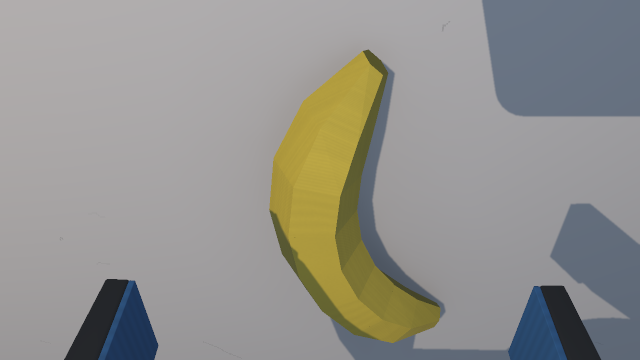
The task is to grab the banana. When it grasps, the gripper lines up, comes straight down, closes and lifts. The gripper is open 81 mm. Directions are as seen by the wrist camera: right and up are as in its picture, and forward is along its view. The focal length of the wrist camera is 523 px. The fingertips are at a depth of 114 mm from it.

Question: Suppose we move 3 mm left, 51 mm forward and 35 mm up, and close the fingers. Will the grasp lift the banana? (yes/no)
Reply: yes
